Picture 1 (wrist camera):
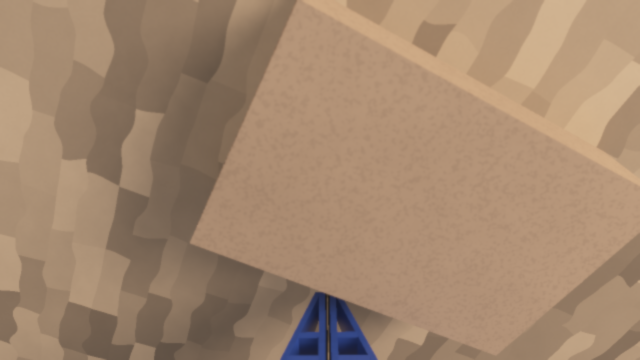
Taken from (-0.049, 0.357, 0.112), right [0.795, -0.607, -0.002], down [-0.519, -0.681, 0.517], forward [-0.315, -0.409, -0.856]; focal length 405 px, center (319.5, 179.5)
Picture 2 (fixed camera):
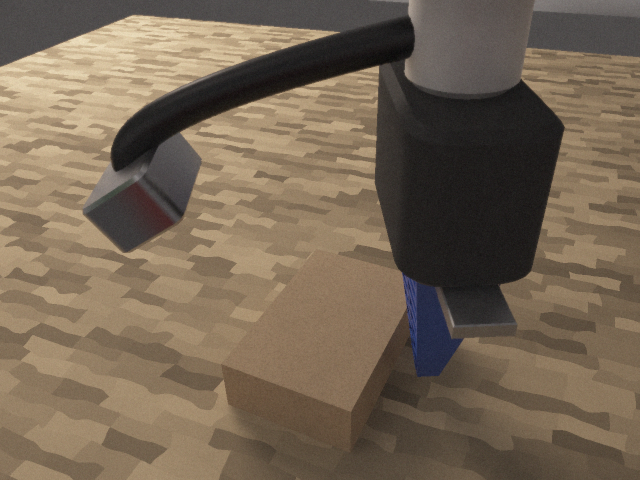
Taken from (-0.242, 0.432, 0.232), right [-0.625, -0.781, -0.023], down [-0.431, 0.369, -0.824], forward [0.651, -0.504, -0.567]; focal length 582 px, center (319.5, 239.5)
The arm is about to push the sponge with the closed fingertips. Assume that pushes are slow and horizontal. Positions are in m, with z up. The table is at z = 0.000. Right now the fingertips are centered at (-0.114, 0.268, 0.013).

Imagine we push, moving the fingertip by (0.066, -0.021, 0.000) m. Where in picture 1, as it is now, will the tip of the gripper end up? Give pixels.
(533, 252)

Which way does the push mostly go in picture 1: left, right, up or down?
right

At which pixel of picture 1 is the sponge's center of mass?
(412, 193)

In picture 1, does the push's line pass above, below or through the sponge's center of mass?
Below it

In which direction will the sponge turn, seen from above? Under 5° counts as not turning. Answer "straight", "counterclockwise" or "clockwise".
counterclockwise

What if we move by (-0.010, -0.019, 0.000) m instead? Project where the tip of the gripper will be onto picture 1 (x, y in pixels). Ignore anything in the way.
(336, 342)

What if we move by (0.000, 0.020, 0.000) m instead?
(290, 267)
